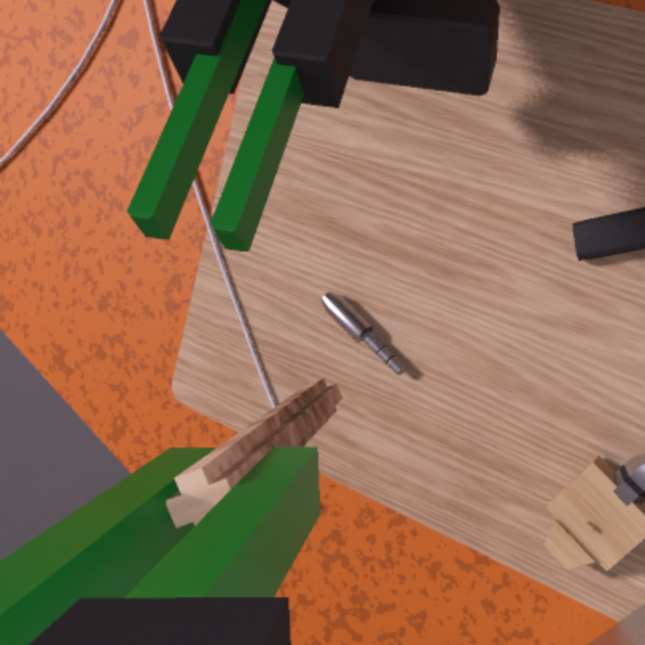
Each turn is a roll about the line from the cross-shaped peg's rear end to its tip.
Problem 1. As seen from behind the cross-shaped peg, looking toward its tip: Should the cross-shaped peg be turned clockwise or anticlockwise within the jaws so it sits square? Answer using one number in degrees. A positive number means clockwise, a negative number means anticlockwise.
20

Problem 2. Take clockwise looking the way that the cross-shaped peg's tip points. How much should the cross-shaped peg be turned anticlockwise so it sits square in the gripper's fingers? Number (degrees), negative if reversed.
-20
